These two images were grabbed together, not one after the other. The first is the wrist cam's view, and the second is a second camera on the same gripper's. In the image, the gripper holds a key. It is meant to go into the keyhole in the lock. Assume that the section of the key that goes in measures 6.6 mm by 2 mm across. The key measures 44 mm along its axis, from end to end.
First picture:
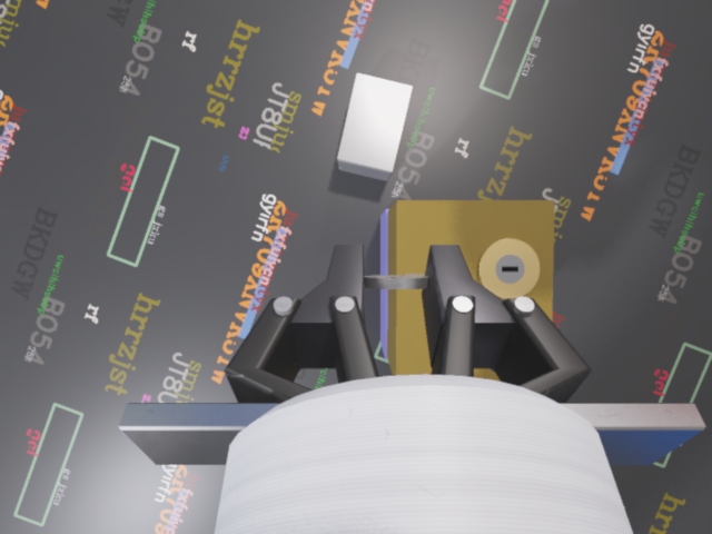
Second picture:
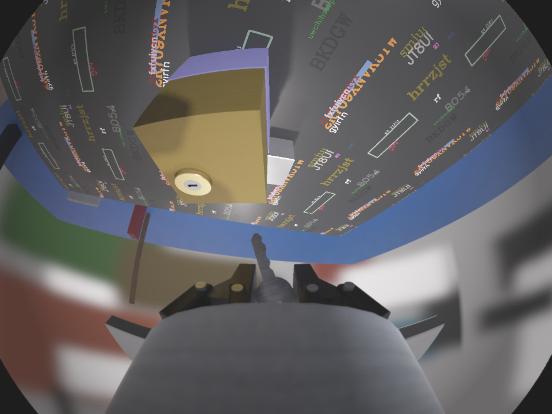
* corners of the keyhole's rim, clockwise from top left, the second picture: [187, 184], [196, 184], [197, 186], [188, 186]
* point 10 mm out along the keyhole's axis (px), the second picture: [189, 198]
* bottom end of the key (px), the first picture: [417, 276]
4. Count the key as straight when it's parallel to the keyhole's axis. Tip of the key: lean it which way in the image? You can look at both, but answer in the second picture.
Right
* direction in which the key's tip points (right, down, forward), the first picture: [0.31, -0.04, 0.95]
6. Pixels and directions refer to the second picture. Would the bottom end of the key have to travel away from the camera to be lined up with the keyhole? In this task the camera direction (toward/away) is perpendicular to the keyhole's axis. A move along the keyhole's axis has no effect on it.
yes
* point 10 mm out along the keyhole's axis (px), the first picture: [518, 270]
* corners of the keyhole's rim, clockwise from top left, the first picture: [501, 266], [518, 266], [518, 271], [501, 271]
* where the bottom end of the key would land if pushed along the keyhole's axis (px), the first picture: [406, 272]
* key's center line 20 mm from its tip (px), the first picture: [406, 279]
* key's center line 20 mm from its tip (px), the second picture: [266, 268]
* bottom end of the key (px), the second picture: [255, 234]
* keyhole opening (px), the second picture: [192, 185]
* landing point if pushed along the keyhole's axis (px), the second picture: [258, 182]
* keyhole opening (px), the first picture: [510, 269]
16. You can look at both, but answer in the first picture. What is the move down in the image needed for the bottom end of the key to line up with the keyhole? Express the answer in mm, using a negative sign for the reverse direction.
-1.3
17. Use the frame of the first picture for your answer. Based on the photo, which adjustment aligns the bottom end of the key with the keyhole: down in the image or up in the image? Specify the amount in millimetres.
1.3 mm up
